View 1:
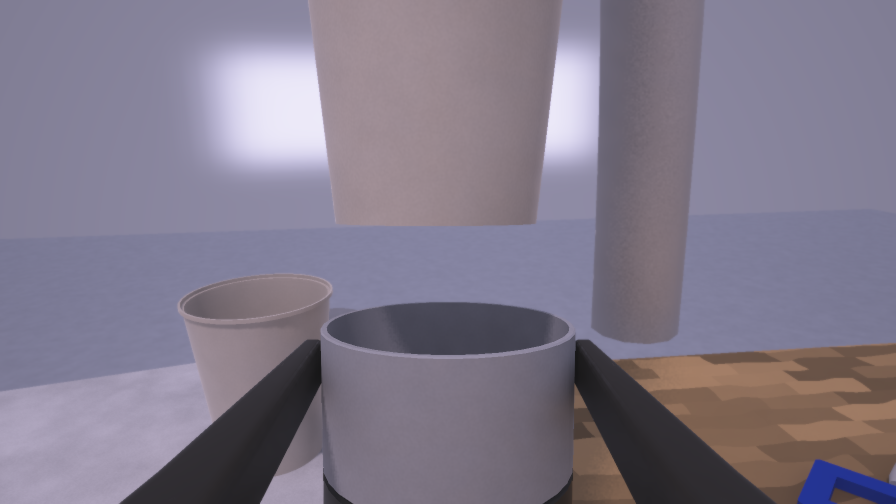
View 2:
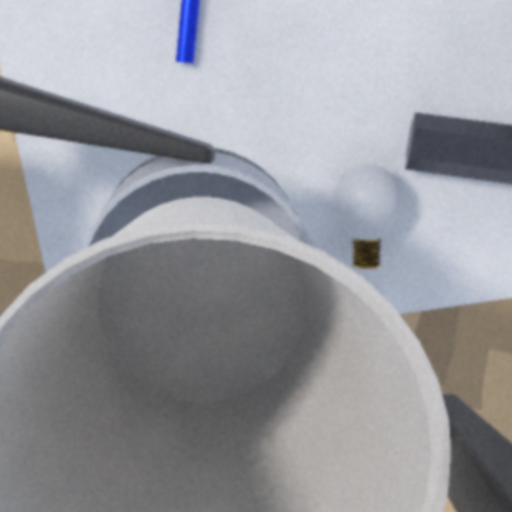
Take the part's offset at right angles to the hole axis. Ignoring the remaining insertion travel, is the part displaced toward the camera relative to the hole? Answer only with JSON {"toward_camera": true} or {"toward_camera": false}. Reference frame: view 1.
{"toward_camera": false}
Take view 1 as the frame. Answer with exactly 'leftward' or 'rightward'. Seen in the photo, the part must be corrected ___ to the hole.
rightward
